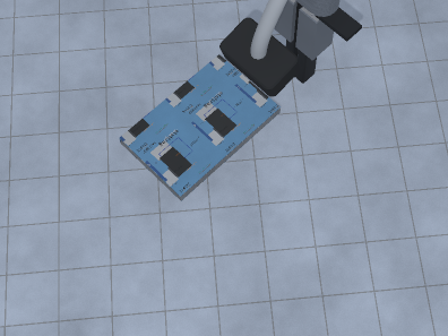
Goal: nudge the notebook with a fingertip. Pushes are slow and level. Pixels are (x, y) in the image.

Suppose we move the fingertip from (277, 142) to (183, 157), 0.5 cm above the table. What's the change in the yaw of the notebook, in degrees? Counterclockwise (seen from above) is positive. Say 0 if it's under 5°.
-16
